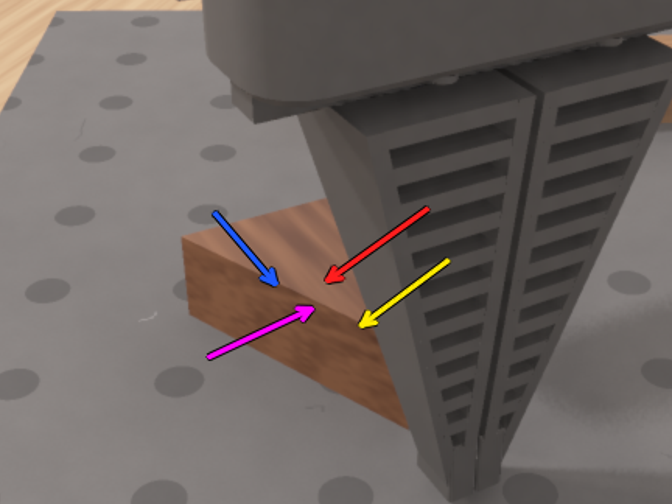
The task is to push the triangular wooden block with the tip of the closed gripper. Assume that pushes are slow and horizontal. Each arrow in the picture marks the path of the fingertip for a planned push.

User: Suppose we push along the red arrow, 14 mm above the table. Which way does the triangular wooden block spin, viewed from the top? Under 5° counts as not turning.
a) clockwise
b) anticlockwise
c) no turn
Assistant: b
